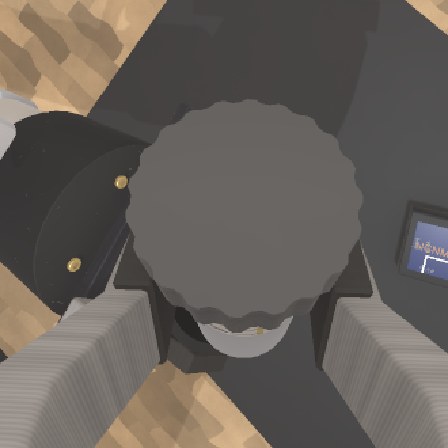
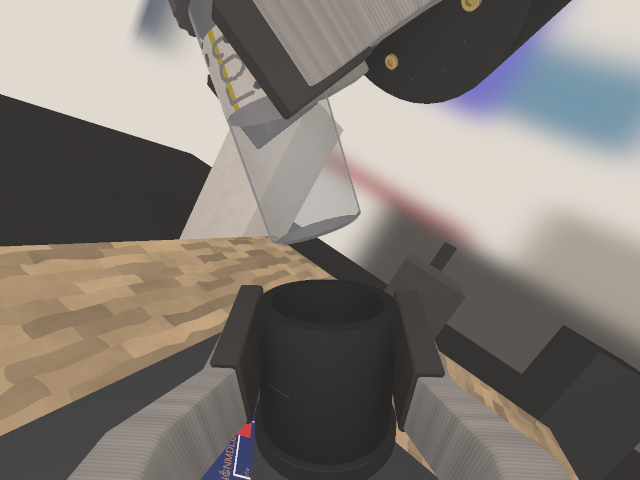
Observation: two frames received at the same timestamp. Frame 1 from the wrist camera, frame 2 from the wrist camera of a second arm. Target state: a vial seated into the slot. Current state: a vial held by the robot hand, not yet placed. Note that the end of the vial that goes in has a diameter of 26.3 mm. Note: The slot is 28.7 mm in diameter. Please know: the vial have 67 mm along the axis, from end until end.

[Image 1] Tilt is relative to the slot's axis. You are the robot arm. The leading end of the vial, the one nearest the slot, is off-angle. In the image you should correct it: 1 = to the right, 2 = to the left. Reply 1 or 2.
1
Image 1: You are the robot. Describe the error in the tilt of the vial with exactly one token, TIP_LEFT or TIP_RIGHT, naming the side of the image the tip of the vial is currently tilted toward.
TIP_LEFT
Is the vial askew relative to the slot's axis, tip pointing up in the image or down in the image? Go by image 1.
down
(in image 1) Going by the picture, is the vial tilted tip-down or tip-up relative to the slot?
tip-down
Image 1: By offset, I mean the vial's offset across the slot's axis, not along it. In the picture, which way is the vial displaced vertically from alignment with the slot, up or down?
Down
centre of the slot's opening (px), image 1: x=214, y=293
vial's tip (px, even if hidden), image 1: x=243, y=303
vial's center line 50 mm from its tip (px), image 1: x=244, y=235
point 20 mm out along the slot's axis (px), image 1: x=202, y=299
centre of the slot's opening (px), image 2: x=327, y=299
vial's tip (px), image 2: x=316, y=228
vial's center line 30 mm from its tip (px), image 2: x=281, y=120
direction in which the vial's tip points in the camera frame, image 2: [0.30, 0.93, 0.20]
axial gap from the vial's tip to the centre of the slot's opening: 17 mm
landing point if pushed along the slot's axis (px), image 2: x=315, y=286
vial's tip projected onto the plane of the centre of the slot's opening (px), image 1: x=248, y=297
